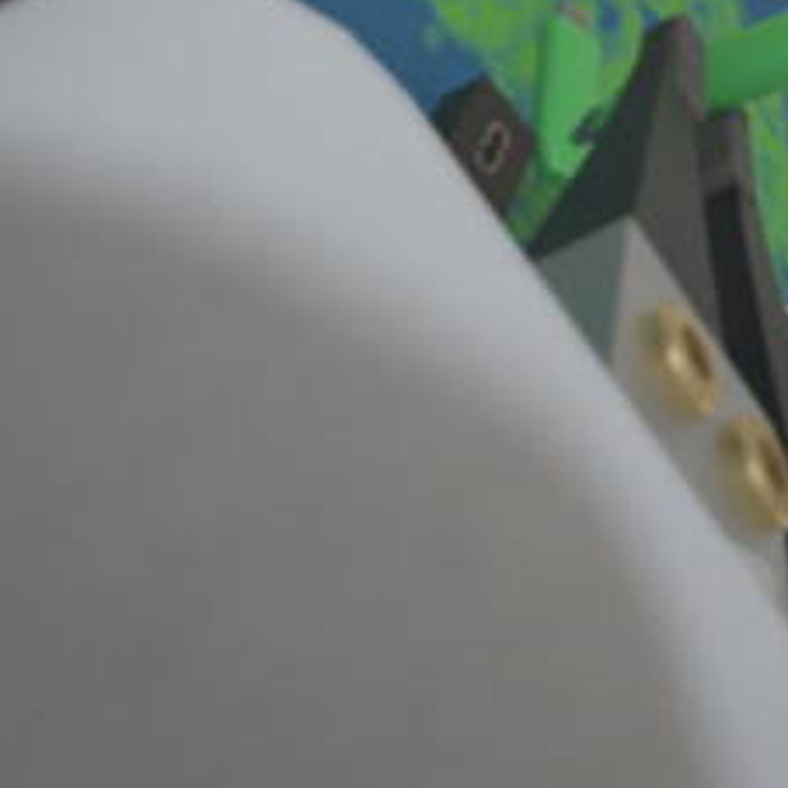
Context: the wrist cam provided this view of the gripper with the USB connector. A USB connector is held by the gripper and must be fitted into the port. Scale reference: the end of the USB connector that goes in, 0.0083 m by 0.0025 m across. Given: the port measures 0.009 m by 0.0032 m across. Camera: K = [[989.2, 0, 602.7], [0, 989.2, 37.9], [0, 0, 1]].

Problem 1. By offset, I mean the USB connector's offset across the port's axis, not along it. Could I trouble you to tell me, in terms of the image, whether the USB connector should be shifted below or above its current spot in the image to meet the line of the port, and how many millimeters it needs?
Above, 3 mm
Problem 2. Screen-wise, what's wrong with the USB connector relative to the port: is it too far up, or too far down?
It's too far down on the screen.
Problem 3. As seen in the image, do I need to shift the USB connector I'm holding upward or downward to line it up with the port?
upward
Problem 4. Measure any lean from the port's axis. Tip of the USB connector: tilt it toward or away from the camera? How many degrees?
Toward, 7°
